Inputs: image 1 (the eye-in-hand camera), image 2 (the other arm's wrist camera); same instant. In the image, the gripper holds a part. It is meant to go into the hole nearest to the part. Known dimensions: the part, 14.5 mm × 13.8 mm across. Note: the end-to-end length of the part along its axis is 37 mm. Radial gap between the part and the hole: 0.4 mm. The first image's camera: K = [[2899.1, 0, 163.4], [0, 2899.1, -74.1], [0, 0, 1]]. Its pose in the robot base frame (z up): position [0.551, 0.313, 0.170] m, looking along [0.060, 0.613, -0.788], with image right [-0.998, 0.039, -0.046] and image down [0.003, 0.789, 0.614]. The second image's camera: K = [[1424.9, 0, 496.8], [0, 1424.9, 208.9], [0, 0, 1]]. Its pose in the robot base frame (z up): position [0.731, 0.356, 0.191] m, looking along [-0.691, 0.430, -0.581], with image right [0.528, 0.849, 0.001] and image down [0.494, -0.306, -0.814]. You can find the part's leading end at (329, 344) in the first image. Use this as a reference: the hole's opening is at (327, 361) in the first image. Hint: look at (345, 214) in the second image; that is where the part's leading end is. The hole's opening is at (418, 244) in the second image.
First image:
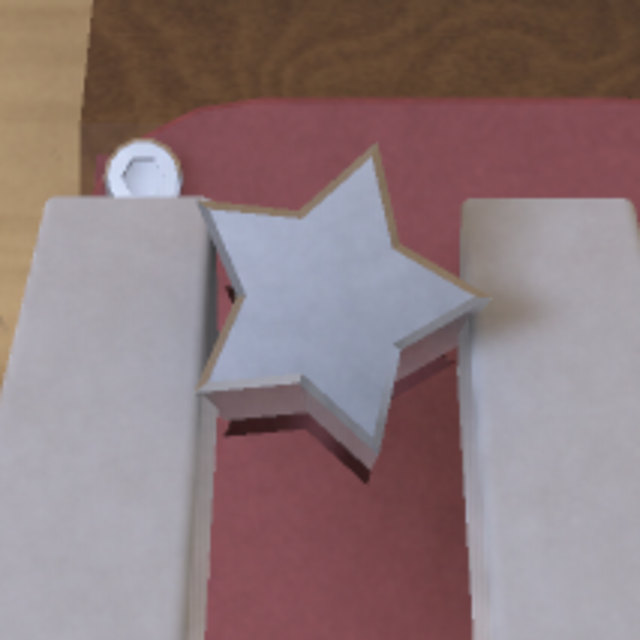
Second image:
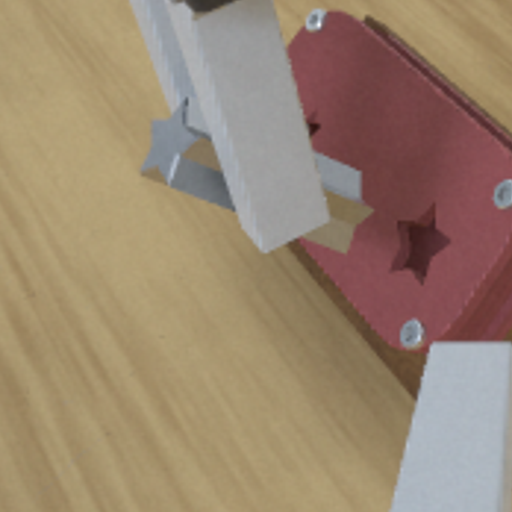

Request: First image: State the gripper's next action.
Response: It's lined up and straight, so slide it straight in.
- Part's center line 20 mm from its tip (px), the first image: (328, 321)
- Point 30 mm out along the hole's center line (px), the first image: (324, 330)
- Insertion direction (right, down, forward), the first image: [0.06, 0.20, 0.98]
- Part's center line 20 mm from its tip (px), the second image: (255, 177)
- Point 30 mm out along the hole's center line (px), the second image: (292, 193)
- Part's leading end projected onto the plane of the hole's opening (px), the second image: (418, 243)
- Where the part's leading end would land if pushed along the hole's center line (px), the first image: (330, 361)
